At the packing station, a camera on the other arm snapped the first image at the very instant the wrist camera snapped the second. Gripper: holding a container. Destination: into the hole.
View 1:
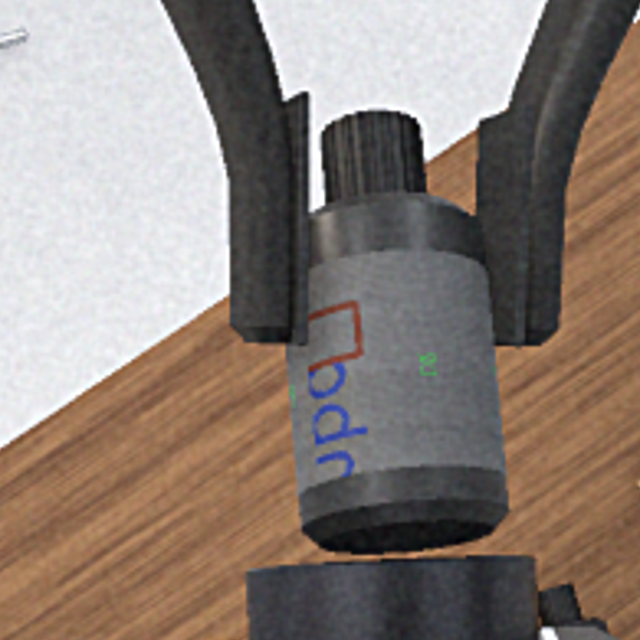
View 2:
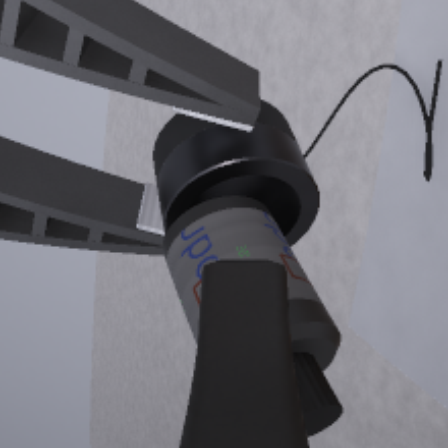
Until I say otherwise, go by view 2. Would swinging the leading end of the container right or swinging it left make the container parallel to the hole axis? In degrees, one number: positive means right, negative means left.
7.6
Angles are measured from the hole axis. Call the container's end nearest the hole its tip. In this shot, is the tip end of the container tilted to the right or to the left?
It's tilted to the left.
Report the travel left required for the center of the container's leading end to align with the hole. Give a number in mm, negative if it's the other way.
-6.8
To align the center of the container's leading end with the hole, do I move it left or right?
right
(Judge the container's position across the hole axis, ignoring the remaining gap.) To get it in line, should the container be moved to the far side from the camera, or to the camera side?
To the far side from the camera, 1.2 mm.
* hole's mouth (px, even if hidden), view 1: (390, 563)
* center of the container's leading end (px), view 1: (406, 538)
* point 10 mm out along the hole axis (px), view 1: (386, 483)
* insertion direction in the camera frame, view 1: [0.05, 1.00, 0.05]
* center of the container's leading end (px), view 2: (215, 231)
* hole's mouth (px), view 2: (243, 218)
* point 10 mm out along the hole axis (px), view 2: (253, 250)
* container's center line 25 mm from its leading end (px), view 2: (256, 317)
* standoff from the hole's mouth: 2.7 mm
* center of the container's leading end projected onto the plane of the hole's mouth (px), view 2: (213, 222)
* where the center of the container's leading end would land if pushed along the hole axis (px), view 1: (407, 561)
